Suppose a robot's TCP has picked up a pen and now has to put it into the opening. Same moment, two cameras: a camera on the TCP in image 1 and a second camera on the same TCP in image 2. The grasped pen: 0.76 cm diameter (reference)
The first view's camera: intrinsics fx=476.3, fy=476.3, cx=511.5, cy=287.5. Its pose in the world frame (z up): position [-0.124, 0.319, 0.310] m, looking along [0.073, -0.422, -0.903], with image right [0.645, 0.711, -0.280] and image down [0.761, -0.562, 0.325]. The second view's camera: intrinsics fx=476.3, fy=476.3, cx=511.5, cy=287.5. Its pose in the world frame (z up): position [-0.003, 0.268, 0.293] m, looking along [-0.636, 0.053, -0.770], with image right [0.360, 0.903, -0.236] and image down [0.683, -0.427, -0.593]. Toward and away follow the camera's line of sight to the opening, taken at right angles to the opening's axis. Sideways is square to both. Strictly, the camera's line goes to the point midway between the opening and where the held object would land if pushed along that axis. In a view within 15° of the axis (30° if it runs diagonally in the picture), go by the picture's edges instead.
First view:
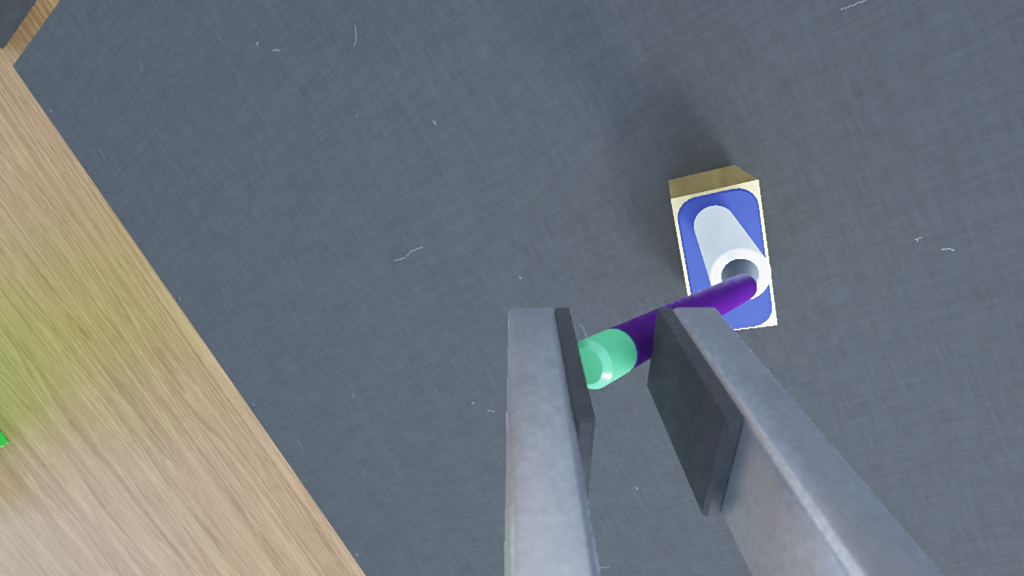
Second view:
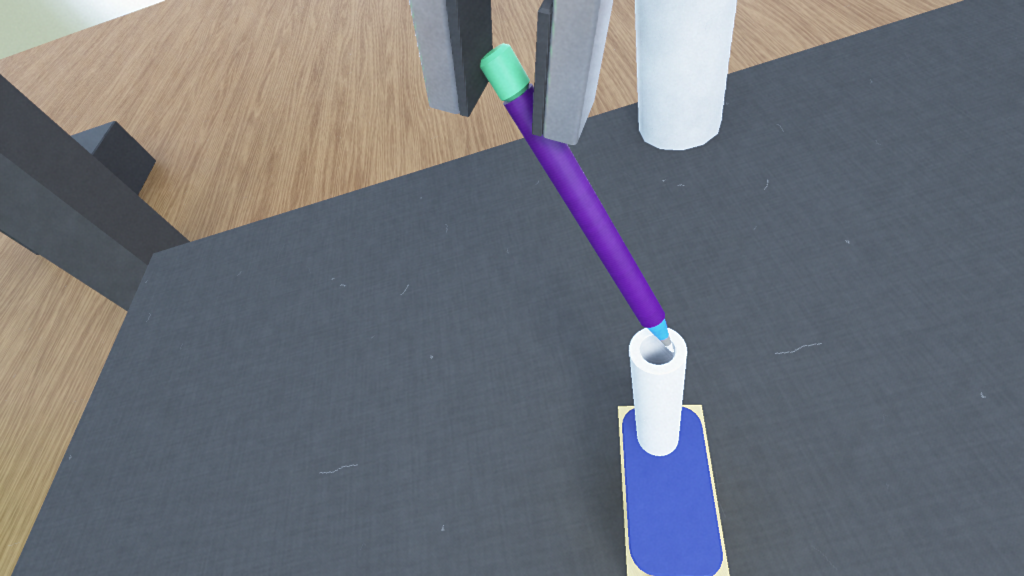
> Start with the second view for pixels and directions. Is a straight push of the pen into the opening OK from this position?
No. Tilt the pen's tail end 22 degrees right and 11 degrees to the near side, pivoting on its leading end. Shift the pen 4.5 mm left and 1.3 mm to the far side. Then guide it straight in.
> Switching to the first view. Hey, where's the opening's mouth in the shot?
[740, 275]
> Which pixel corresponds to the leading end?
[756, 280]
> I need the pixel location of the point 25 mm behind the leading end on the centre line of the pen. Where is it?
[733, 292]
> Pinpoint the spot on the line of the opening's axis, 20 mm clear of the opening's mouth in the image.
[751, 297]
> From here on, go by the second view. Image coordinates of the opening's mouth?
[657, 348]
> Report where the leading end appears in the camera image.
[672, 351]
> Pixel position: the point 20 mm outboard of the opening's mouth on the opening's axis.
[657, 314]
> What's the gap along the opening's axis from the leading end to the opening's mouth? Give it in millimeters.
1.4 mm
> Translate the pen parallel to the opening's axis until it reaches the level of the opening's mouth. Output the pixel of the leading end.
[672, 353]
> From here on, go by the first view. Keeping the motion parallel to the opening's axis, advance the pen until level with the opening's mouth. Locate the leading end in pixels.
[755, 278]
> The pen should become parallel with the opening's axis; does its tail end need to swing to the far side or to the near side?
Far side
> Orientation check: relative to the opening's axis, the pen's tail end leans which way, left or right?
Left
